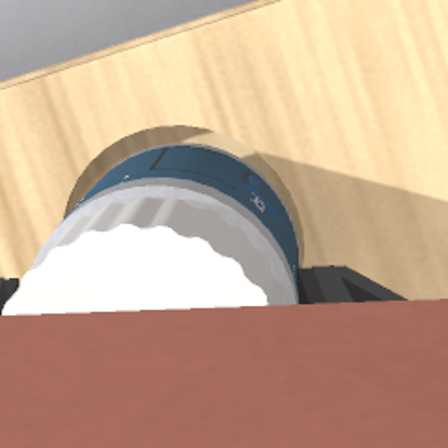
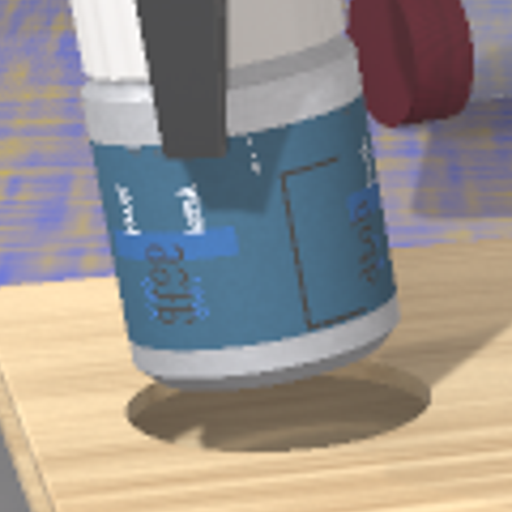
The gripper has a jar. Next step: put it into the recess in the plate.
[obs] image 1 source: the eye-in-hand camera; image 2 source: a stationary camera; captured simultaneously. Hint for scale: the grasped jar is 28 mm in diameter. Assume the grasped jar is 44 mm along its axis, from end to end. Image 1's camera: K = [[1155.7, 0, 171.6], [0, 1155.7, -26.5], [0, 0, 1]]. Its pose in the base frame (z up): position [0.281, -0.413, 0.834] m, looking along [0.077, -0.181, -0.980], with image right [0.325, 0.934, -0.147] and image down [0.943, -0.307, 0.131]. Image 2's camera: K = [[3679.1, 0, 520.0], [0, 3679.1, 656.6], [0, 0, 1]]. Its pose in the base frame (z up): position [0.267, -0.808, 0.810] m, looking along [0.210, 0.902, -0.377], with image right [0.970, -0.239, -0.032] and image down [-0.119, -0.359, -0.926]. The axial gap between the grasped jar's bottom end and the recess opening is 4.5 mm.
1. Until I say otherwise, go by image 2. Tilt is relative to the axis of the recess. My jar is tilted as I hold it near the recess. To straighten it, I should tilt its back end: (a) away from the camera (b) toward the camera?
b
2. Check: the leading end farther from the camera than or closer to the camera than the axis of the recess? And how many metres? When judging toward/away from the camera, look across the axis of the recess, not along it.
farther, 0.0014 m
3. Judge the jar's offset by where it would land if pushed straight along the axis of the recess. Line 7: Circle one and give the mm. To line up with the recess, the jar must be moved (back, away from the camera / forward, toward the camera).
Forward, toward the camera, 1.4 mm
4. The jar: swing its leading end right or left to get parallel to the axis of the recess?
left
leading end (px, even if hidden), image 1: (186, 251)
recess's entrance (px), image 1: (181, 244)
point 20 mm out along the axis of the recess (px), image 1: (156, 308)
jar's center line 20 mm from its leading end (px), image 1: (169, 296)
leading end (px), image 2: (270, 356)
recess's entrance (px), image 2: (279, 402)
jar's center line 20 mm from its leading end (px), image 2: (235, 167)
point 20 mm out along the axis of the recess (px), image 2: (267, 214)
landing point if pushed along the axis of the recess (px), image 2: (272, 398)
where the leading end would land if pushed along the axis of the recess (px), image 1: (191, 238)
